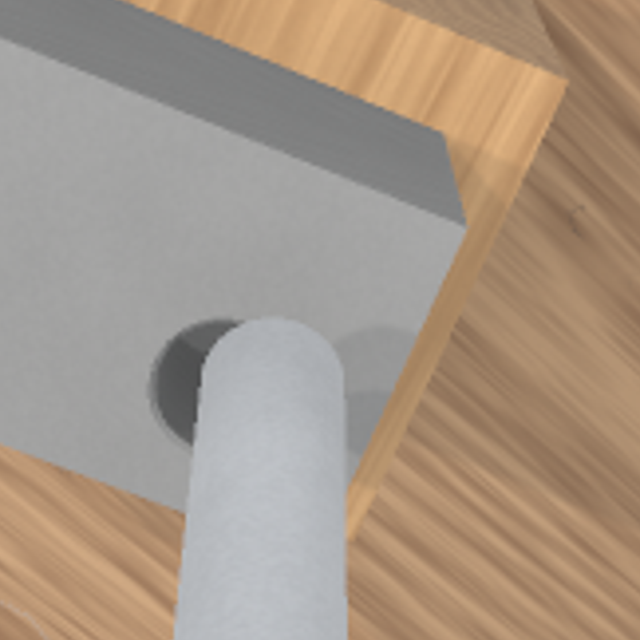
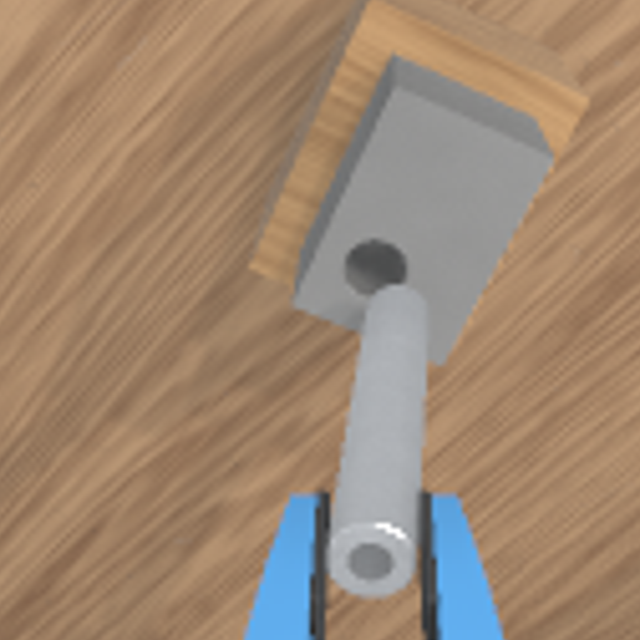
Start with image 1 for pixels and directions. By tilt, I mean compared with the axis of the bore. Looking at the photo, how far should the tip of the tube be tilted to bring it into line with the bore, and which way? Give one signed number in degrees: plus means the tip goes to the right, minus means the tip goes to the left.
-2°

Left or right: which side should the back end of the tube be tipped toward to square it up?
Right

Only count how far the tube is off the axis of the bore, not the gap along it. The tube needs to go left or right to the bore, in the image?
Left

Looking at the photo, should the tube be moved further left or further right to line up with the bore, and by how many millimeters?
Further left, 5 mm

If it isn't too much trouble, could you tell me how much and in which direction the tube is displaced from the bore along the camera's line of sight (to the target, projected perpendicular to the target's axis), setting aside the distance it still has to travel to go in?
5 mm toward the camera

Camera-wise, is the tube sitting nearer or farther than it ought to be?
nearer

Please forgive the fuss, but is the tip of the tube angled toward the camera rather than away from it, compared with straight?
Yes

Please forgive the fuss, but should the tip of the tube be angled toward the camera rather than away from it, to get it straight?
No
